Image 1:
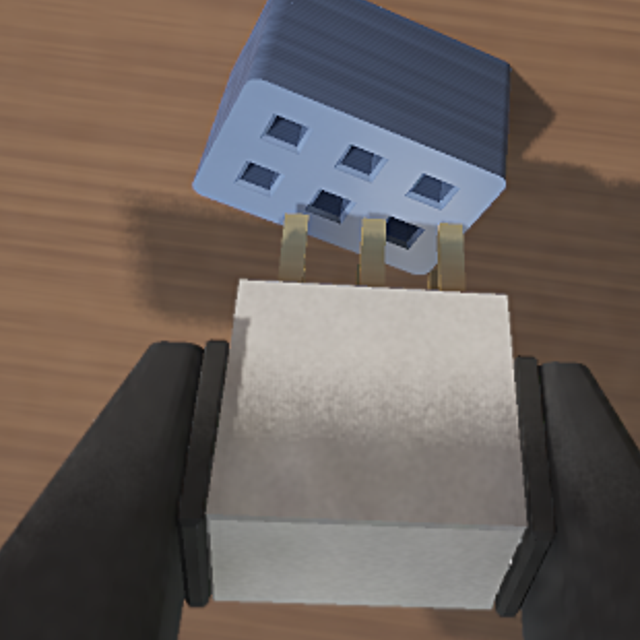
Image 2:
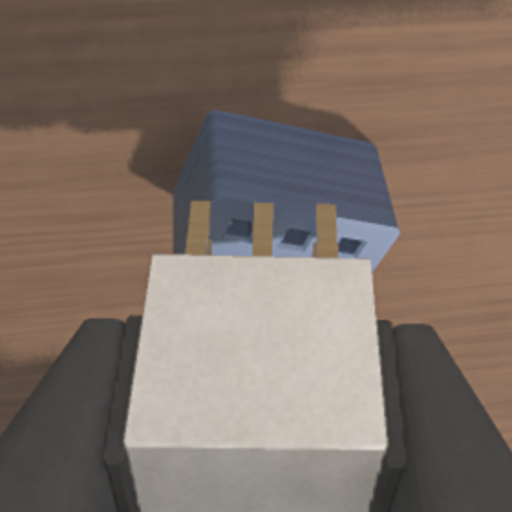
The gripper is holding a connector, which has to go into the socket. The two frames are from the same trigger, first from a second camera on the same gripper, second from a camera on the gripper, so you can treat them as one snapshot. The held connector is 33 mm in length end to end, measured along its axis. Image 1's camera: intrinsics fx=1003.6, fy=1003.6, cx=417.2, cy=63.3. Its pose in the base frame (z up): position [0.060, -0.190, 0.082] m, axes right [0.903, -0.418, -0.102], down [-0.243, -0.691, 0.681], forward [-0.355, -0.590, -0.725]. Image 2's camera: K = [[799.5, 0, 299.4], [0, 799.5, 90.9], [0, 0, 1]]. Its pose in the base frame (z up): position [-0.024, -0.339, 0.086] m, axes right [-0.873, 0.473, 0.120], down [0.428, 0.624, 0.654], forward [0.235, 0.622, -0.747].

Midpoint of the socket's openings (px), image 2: (285, 257)
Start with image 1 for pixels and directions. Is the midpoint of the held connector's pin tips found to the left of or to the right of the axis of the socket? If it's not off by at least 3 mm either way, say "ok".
Right
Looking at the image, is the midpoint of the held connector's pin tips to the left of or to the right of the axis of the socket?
Right
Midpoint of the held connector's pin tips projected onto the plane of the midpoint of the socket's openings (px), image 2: (262, 220)
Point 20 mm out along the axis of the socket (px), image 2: (303, 390)
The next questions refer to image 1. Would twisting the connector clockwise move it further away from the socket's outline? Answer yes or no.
No
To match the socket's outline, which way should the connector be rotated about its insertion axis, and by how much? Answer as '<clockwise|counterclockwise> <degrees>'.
clockwise 20
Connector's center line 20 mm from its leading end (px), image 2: (258, 368)
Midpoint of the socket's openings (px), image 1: (345, 185)
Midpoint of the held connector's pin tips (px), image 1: (370, 249)
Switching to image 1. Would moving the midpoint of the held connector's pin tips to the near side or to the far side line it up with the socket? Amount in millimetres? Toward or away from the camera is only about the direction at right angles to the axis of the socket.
8 mm to the near side
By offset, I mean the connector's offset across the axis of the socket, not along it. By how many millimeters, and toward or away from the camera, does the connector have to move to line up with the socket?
8 mm toward the camera.
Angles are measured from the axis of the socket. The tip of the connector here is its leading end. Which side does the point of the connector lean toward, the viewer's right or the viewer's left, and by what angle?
The viewer's left, 6°
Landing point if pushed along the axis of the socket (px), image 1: (372, 239)
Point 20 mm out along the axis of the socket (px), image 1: (310, 361)
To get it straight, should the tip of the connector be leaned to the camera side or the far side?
Lean it 2° to the camera side.
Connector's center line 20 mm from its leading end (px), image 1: (364, 425)
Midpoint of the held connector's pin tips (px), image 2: (263, 228)
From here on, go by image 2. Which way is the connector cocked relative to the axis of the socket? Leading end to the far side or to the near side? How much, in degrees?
1° to the near side
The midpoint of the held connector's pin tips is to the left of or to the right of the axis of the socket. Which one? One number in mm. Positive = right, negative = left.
-3
